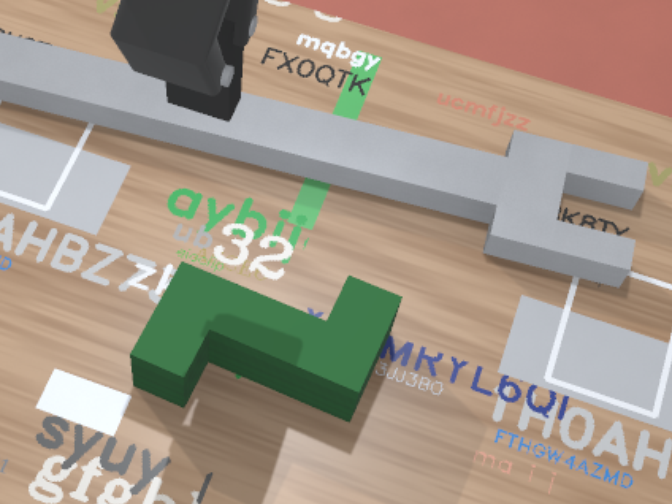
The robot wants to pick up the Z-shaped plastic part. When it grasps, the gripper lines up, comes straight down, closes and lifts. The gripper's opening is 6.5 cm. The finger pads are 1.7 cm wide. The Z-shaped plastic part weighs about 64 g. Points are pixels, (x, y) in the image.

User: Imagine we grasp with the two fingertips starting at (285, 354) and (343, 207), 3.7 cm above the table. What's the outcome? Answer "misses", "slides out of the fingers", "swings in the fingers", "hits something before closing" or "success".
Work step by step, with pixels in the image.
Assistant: Way in: clear.
Between the pads: nothing. They close 0.9 cm short of it.
Answer: misses
